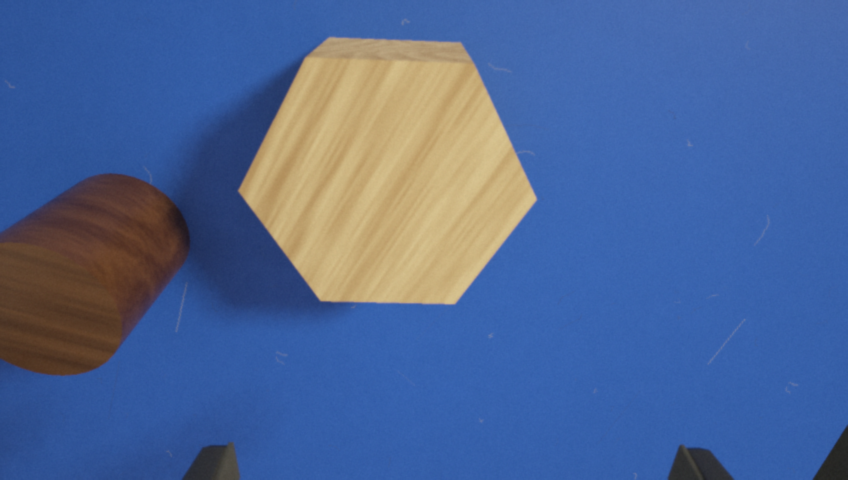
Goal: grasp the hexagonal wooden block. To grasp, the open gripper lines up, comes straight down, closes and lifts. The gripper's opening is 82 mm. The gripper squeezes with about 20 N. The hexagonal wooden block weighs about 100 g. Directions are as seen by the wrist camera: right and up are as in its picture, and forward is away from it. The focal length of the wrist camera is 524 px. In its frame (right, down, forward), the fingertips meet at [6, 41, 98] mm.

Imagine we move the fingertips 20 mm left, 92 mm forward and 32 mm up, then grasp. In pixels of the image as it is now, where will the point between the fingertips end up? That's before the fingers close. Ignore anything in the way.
[386, 265]

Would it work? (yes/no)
no
